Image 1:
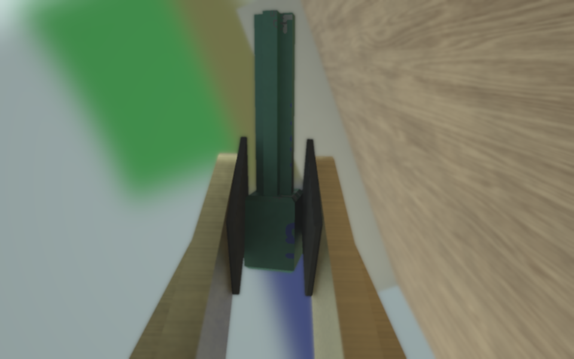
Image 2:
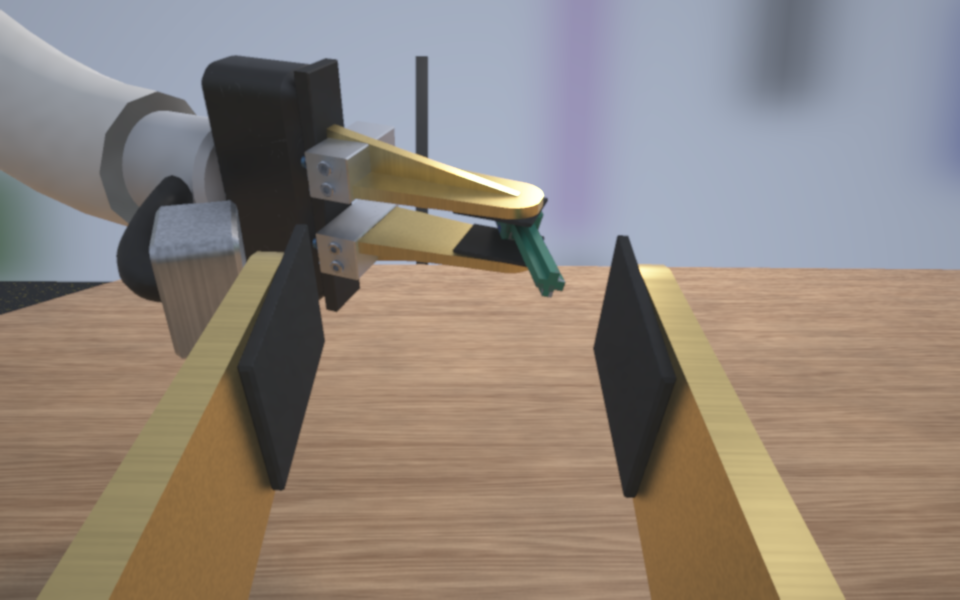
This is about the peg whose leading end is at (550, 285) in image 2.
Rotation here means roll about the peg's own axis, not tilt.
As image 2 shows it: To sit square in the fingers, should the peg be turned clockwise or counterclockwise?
Counterclockwise

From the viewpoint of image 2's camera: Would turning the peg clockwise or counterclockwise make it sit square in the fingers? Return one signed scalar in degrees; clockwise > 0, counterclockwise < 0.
-14

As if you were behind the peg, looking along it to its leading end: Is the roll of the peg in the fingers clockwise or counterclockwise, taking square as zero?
Counterclockwise
